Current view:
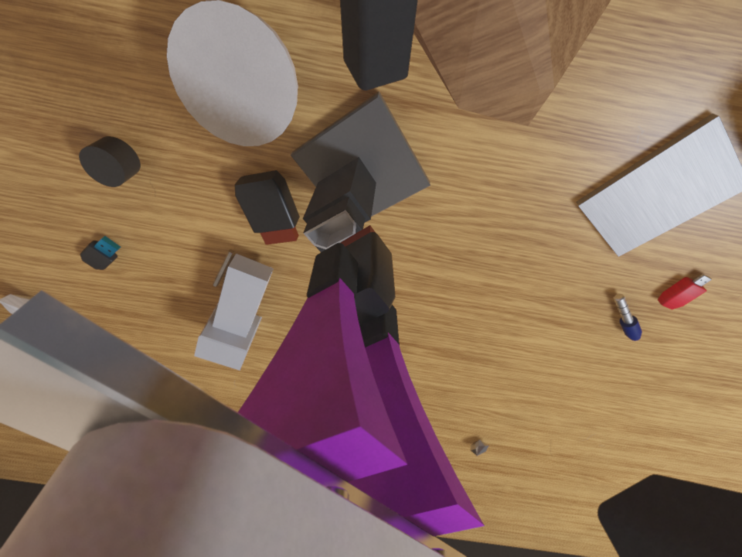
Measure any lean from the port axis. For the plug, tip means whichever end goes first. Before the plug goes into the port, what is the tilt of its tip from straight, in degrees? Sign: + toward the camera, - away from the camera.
-5°
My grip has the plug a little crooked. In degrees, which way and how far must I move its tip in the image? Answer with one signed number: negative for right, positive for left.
-3°
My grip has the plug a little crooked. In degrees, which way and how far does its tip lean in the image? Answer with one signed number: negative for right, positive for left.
3°
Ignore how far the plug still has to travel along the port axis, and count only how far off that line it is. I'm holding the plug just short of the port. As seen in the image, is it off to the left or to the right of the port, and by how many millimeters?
To the right, 11.4 mm
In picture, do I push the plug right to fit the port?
No
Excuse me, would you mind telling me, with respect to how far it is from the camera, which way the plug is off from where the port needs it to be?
Too near the camera
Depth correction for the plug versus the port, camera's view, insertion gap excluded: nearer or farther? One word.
farther
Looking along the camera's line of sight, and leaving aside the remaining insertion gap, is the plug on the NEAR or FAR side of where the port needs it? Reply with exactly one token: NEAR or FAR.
NEAR
